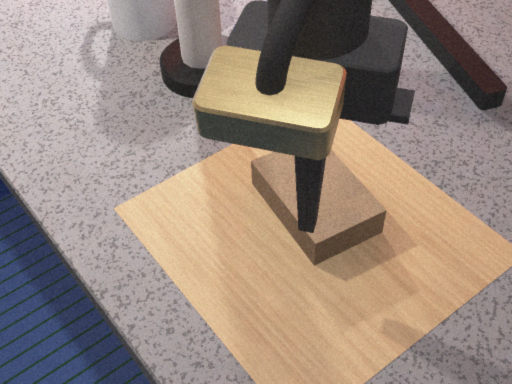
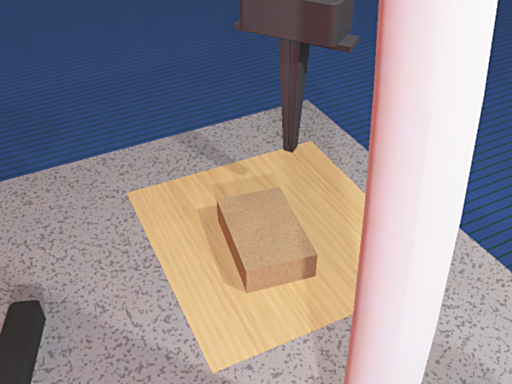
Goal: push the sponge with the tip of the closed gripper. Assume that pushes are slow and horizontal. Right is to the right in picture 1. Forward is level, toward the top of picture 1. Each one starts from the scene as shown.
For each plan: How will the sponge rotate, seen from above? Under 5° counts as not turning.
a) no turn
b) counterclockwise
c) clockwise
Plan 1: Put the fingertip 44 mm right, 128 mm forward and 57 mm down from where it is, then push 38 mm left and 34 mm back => b
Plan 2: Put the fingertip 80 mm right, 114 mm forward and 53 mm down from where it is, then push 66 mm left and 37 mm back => a
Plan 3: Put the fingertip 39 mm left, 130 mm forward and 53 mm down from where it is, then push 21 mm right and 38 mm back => b
